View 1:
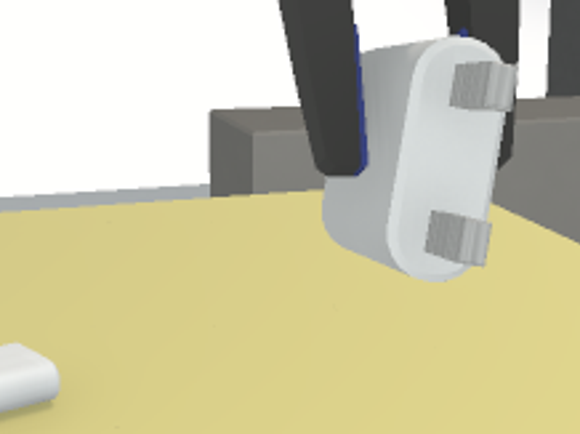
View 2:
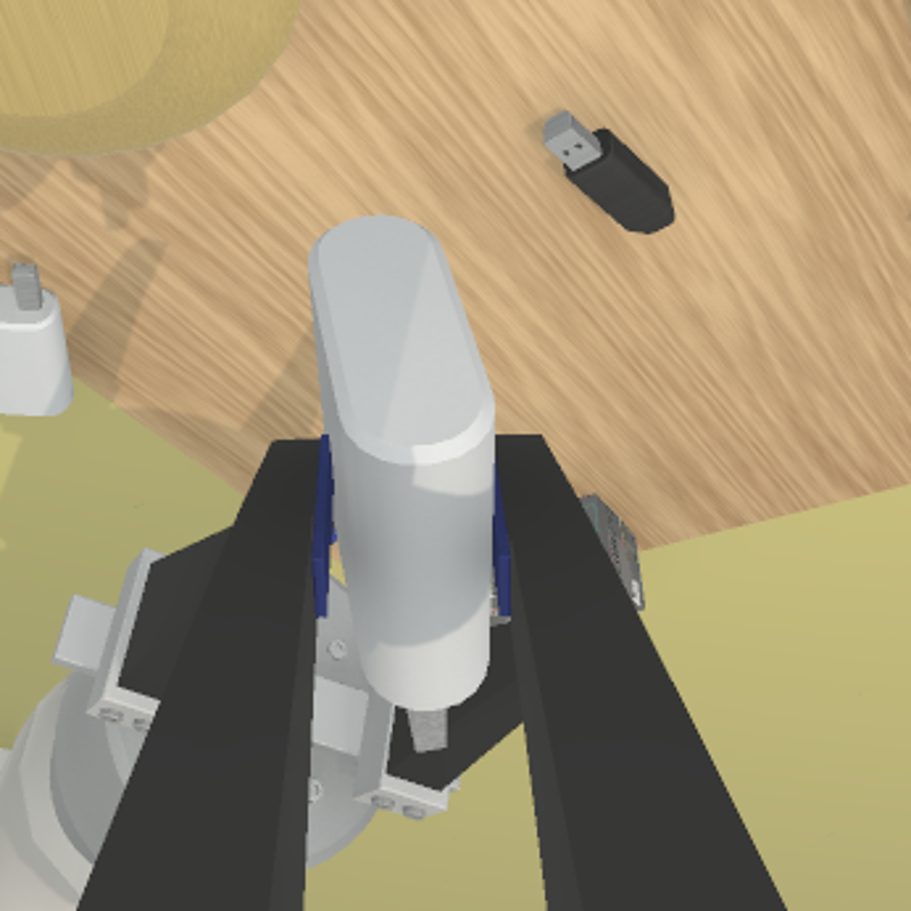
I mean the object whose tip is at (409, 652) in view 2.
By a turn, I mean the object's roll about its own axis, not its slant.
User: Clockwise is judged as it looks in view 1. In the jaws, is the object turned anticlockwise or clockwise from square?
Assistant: Clockwise
